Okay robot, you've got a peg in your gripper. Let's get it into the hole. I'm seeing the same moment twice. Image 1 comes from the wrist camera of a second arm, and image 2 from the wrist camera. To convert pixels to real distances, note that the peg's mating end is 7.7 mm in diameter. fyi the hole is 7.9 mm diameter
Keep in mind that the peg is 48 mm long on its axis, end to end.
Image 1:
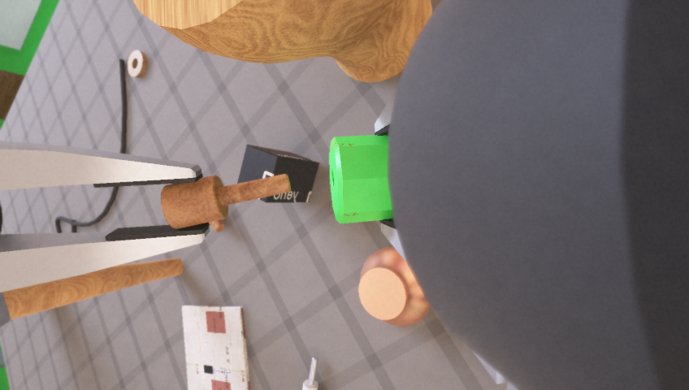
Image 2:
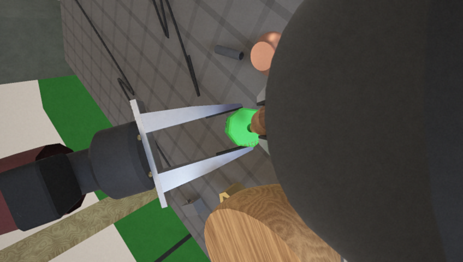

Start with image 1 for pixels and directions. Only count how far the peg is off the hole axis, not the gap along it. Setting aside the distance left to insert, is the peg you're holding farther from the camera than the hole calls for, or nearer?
Nearer
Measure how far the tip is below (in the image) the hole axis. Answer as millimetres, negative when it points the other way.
1
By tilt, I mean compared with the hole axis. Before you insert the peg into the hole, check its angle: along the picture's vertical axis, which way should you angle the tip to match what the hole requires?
Down
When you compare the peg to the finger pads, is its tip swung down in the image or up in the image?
Up
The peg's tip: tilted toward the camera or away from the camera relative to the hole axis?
Toward
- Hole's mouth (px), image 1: (332, 178)
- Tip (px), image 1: (289, 182)
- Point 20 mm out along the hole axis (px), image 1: (285, 181)
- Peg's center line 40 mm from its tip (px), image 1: (191, 203)
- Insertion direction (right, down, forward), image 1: [0.99, -0.07, 0.13]
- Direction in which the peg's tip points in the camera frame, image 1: [0.97, -0.21, 0.09]
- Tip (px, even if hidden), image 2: (254, 128)
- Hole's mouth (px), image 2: (251, 127)
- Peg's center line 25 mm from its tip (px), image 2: (262, 123)
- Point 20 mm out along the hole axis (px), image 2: (257, 128)
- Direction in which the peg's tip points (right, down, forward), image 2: [-0.13, 0.12, 0.98]
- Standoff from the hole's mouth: 18 mm
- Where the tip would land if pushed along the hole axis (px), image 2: (249, 127)
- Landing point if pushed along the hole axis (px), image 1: (333, 179)
